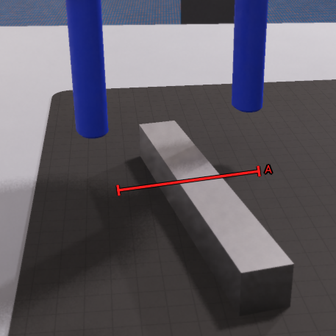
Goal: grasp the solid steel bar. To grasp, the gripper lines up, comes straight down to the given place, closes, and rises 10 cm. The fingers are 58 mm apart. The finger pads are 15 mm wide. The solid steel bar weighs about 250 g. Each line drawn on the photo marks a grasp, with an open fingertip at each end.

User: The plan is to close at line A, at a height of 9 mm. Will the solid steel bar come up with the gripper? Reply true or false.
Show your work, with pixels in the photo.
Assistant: Open fingertips: (118, 190) and (258, 171)
Way in: clear.
The fingers overlap it by 6 mm from their tips.
Width at the pads: 16 mm
Once gripped, the pads press on it head-on.
Weight: about 250 g
Center of mass: (200, 198), 13 mm horizontally from the middle of where it's gripped
The pads can hold that.
Answer: true
